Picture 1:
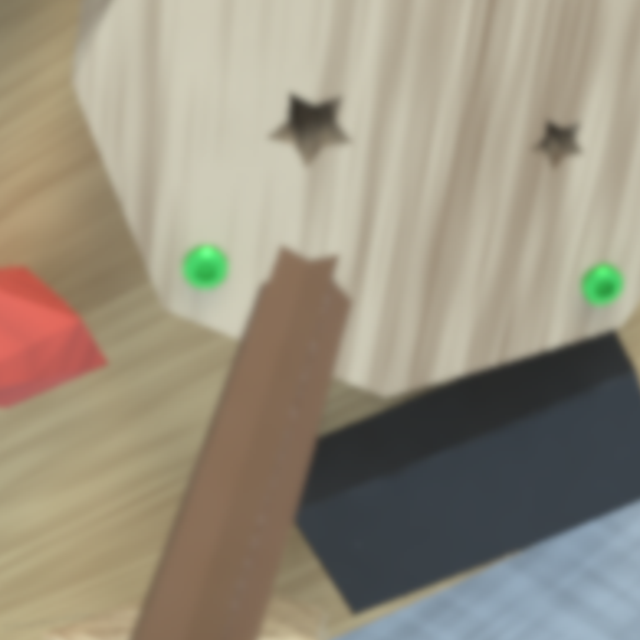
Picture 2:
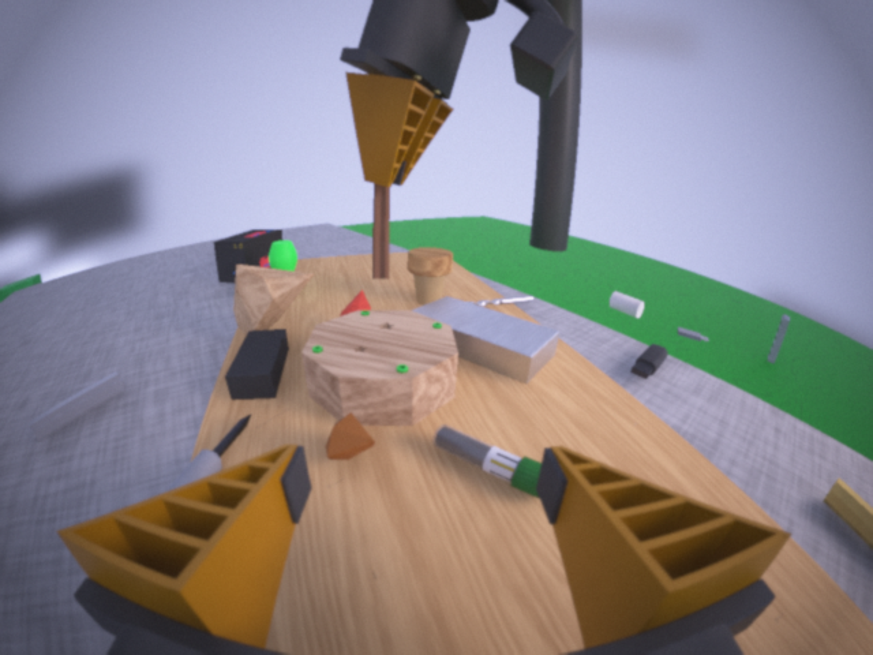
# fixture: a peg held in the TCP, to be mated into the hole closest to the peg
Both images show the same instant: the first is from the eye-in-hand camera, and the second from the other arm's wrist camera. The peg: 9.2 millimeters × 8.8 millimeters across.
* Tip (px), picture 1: [307, 281]
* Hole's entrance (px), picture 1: [311, 127]
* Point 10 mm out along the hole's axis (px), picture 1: [322, 168]
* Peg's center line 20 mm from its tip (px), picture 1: [262, 421]
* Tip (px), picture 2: [380, 279]
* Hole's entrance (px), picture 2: [385, 326]
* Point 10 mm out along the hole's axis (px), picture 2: [385, 309]
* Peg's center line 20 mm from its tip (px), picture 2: [380, 242]
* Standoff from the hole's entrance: 25.7 mm
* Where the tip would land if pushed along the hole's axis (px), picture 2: [381, 323]
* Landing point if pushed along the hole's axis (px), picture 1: [282, 159]
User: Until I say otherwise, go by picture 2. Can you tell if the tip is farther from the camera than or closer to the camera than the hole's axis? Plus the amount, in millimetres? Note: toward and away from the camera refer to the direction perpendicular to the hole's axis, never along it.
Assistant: 4.4 mm farther
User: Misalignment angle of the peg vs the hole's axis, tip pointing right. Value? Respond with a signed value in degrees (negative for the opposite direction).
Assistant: -1
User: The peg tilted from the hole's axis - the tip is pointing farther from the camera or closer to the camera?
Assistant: Closer
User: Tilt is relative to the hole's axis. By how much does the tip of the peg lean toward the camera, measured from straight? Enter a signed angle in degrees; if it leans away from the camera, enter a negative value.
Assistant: 18°
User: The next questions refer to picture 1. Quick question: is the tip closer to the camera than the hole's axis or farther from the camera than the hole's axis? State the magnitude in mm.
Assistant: 3.1 mm farther
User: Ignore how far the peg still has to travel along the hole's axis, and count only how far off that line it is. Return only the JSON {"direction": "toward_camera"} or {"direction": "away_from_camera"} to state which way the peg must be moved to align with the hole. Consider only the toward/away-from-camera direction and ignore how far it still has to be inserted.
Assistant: {"direction": "toward_camera"}
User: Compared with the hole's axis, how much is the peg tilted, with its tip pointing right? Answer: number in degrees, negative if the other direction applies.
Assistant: 18
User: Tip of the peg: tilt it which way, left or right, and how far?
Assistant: 18° to the left
